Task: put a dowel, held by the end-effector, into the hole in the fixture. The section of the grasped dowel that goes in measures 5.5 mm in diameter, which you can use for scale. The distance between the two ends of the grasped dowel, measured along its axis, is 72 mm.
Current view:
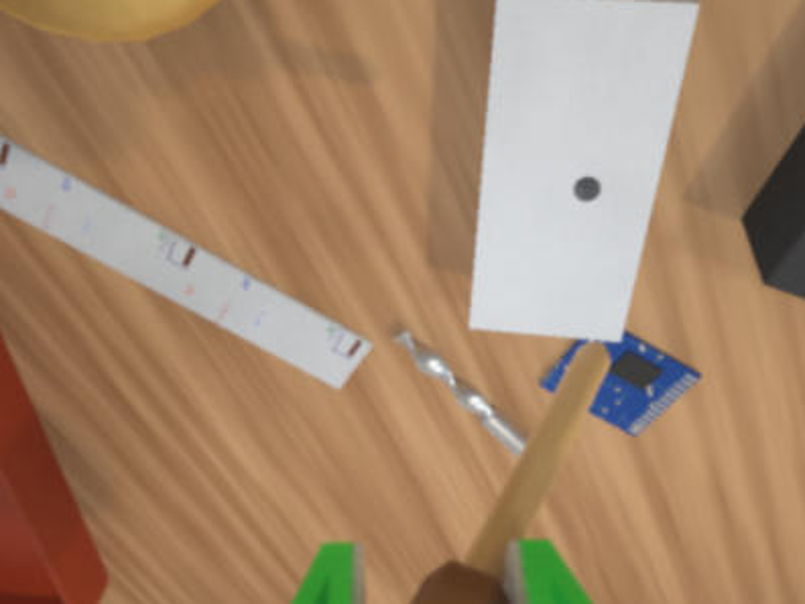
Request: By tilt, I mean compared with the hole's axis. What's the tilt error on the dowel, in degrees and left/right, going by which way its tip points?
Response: 18.2° right
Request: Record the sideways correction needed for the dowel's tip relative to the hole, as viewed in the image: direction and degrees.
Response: Left, 18.2°
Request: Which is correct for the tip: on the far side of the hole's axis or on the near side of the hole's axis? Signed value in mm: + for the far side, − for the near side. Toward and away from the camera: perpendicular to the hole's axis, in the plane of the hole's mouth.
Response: -1.3
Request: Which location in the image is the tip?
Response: (598, 347)
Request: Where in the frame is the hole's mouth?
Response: (587, 189)
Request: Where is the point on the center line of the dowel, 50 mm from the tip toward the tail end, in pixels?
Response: (477, 583)
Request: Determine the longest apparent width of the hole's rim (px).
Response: 29 px
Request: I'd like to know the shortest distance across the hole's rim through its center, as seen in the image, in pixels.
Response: 25 px
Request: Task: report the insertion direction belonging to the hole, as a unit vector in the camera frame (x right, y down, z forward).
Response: [0.14, -0.65, 0.75]
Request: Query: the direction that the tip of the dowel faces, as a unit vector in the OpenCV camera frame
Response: [0.44, -0.60, 0.67]
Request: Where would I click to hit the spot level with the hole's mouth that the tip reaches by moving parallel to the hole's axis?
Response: (587, 183)
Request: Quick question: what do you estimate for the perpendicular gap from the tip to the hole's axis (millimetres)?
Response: 1.3 mm
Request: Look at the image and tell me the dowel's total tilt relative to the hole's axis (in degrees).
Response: 18.5°
